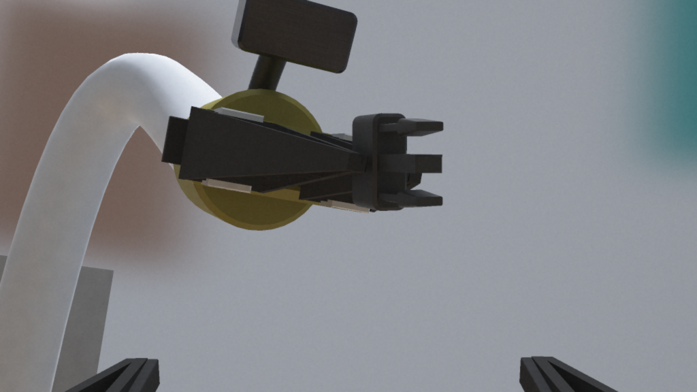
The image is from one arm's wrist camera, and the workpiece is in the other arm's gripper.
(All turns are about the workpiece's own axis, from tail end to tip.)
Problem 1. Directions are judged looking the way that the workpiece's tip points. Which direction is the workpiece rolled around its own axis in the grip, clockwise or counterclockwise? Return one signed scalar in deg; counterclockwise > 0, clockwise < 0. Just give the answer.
-11
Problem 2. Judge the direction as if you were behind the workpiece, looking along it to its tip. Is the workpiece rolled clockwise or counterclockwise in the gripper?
Clockwise
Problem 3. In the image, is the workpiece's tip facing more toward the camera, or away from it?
Toward
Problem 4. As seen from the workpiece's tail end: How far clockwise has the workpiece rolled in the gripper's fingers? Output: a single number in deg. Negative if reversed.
11
